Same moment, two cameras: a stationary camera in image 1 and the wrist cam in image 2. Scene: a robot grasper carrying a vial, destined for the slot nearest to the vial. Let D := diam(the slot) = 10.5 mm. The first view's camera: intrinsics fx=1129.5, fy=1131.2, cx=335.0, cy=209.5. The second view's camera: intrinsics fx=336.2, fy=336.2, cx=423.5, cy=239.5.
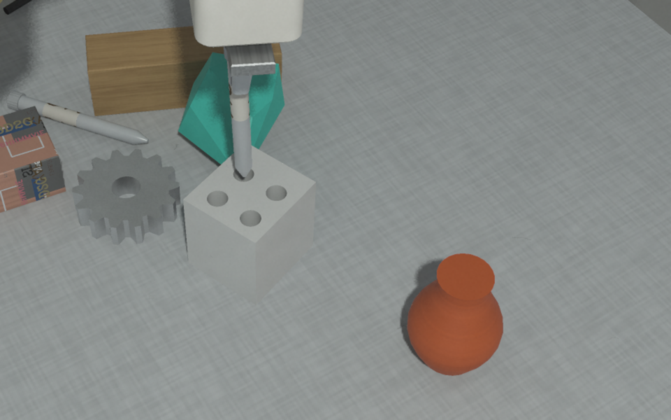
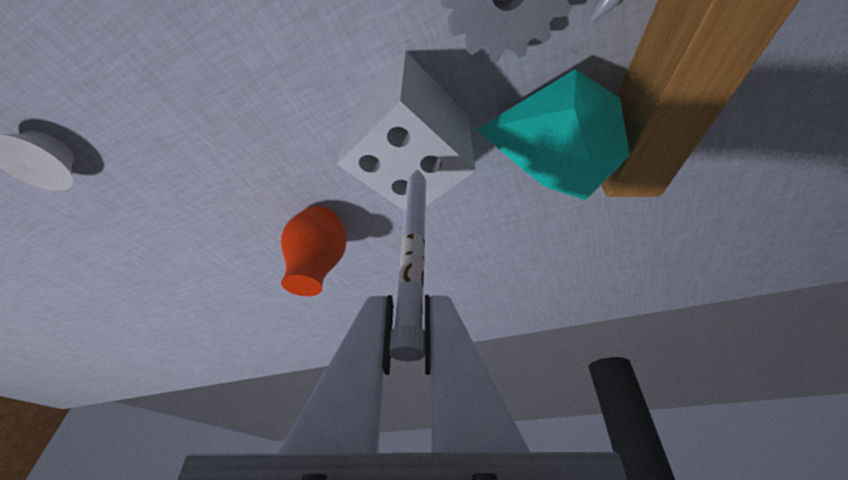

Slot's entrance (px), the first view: (243, 174)
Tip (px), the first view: (244, 175)
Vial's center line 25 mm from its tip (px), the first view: (242, 141)
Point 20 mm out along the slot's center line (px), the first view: (243, 146)
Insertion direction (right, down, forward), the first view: [-0.05, 0.65, 0.76]
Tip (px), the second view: (417, 171)
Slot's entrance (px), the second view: (430, 164)
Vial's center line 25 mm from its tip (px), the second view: (415, 208)
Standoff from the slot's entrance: 5.7 mm
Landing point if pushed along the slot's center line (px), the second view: (417, 163)
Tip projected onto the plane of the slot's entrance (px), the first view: (244, 183)

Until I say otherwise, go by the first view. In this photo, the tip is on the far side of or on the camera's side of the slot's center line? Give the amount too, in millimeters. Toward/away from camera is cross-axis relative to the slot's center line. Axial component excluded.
6.2 mm to the camera's side

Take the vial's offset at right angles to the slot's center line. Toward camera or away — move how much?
6.2 mm away from the camera.

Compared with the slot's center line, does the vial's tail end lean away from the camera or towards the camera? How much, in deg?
1° towards

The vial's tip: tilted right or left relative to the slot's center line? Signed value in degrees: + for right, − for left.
+2

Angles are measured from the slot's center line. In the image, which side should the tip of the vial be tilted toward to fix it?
Left
